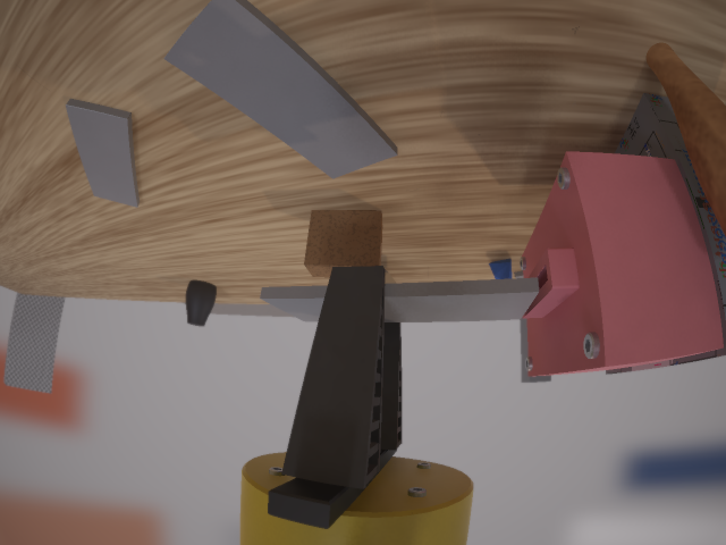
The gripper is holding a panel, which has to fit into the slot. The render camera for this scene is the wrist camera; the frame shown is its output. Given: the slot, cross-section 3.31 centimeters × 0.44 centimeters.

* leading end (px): [528, 301]
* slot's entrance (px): [533, 288]
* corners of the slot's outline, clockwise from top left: [545, 264], [547, 279], [523, 307], [523, 295]
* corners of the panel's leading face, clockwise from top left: [538, 277], [539, 291], [520, 319], [520, 308]
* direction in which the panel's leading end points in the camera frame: [0.95, -0.04, -0.30]
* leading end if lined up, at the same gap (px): [527, 289]
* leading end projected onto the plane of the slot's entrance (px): [534, 301]
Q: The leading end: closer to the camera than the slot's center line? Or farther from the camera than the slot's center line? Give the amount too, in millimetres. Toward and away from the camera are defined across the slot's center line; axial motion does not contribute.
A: closer, 1.2 mm
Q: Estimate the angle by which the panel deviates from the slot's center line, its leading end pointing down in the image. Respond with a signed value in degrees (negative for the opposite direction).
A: -1
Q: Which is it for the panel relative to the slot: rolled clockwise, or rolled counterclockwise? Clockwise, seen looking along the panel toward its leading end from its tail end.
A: counterclockwise
